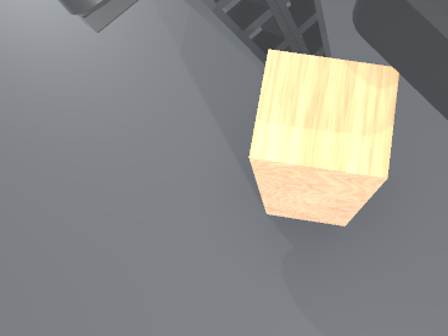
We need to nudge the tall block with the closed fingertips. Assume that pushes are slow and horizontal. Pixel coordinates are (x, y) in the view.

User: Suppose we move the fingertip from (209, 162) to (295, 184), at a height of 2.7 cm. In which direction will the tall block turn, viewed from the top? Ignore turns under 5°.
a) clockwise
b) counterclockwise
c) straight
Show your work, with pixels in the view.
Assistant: In the view, it goes mostly right.
The center of mass is at (316, 159). Projected to the push's height, it's at (313, 174).
The push's line passes below the center of mass.
Pushing right, below the center of mass, turns it counterclockwise.
Answer: b
